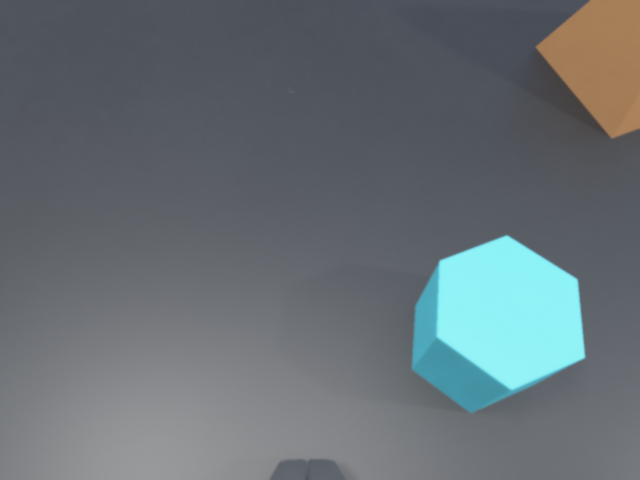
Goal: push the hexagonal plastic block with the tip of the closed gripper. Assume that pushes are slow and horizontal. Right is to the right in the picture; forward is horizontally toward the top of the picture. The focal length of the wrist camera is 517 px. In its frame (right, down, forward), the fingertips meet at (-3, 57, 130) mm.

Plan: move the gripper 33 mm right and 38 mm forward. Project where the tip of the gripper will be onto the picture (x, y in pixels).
(422, 321)

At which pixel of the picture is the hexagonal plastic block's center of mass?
(488, 328)

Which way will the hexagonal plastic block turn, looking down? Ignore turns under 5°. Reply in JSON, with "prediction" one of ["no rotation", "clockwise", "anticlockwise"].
{"prediction": "clockwise"}
